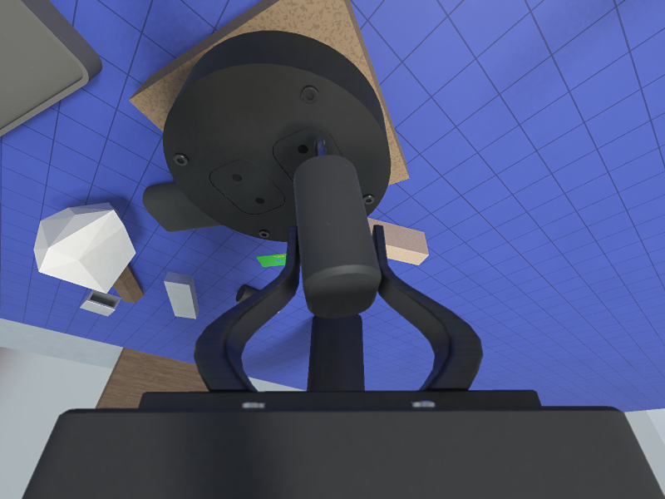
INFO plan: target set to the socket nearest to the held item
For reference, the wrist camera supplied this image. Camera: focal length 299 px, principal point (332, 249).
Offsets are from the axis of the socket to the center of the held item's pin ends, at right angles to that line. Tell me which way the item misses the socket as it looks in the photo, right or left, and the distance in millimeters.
Right, 3 millimeters
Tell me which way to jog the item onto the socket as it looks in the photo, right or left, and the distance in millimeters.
Left, 3 millimeters
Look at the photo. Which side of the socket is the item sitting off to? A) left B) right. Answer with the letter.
B
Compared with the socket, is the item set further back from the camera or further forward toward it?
Further forward
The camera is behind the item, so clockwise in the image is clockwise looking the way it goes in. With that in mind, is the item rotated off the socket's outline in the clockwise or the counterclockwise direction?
It's rotated off in the clockwise direction.
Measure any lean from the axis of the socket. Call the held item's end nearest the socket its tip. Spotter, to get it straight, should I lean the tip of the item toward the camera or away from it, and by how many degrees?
Away from the camera, 2°
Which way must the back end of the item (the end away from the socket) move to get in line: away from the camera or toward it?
Toward it
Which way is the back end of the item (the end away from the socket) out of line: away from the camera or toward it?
Away from the camera
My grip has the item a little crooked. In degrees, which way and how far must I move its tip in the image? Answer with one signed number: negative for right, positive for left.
-8°
